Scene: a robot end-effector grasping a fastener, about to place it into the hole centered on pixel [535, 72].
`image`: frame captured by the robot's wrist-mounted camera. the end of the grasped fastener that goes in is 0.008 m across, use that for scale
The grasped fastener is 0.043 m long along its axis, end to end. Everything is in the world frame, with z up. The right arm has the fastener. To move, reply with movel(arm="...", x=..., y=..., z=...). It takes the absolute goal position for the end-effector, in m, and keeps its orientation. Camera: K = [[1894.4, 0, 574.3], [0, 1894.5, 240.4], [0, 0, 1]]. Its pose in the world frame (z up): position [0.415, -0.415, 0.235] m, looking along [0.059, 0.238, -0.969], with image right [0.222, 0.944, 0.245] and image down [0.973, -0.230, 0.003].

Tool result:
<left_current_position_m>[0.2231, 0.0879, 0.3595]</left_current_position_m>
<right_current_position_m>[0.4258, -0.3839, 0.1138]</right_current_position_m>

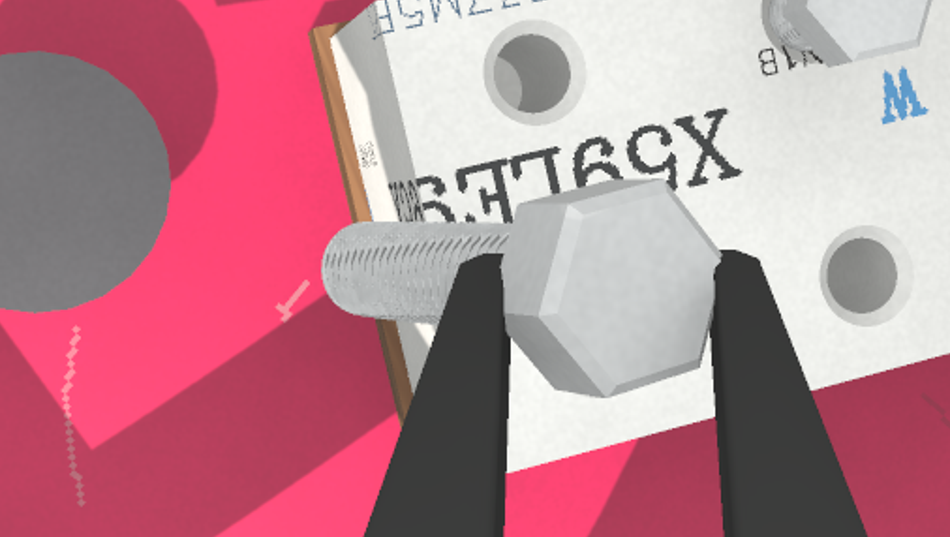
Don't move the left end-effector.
movel(arm="left", x=0.2231, y=0.0879, z=0.3595)
